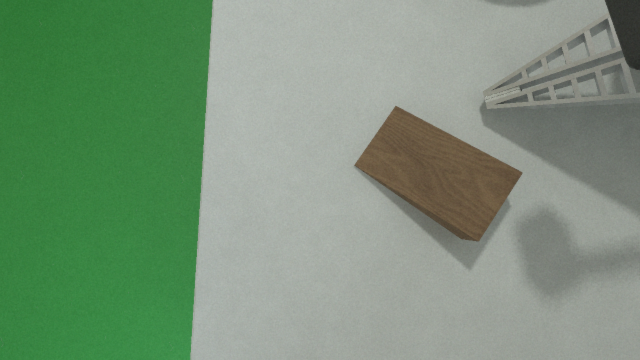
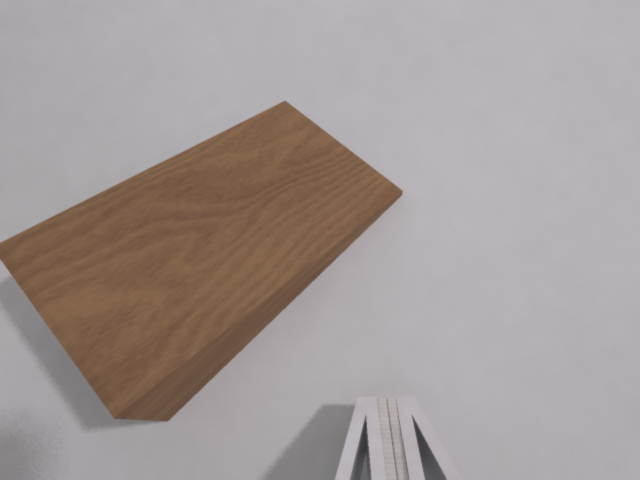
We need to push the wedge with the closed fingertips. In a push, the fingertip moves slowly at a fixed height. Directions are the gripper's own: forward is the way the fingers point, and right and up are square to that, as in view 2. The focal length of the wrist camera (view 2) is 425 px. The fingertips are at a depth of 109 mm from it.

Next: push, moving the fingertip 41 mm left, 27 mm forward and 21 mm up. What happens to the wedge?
It slides along with almost no turn.
